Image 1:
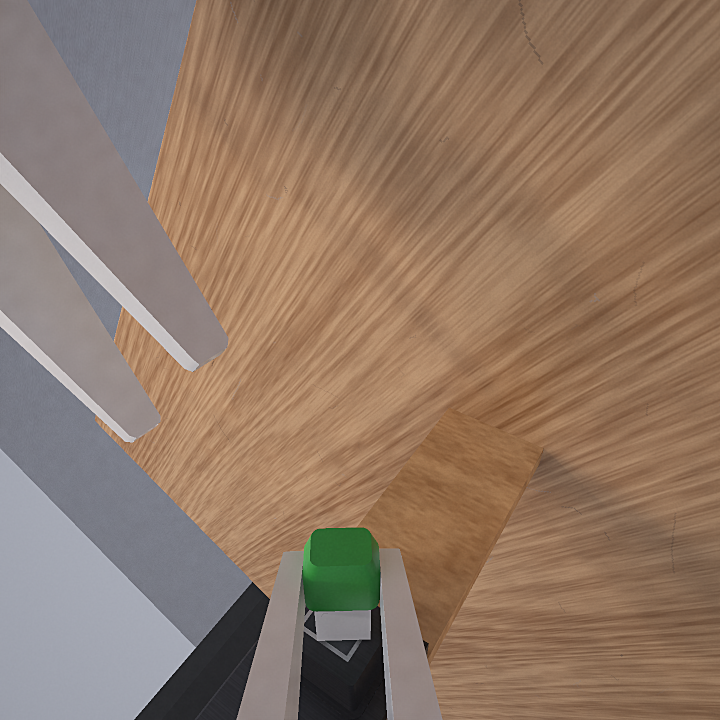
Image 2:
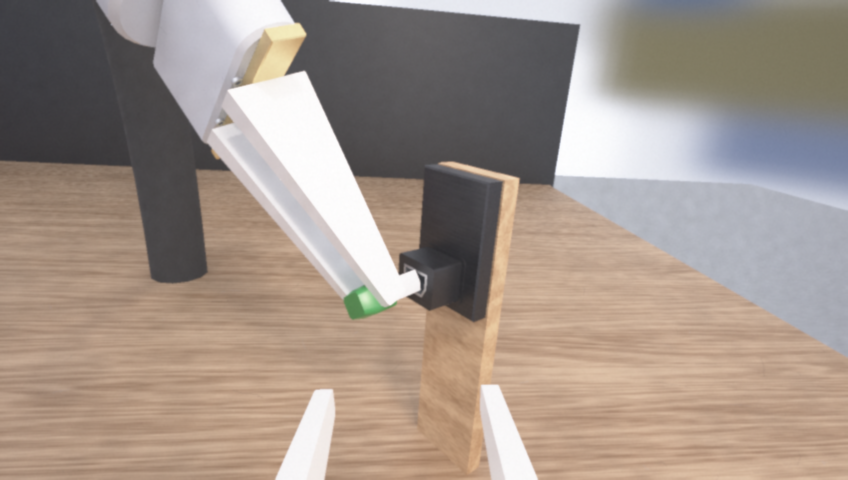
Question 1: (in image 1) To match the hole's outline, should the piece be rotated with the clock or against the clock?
with
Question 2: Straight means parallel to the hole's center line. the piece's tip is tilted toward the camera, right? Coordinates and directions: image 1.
yes
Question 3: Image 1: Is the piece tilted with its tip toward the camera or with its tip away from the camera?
It's tilted 5° with its tip toward the camera.
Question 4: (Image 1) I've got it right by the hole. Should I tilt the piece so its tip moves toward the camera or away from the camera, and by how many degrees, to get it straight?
Tip away from the camera, 5°
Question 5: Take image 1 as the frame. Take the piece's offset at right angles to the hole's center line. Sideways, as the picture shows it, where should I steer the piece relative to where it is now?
Further left
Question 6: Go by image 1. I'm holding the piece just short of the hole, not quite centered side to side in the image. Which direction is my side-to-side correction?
Leftward.
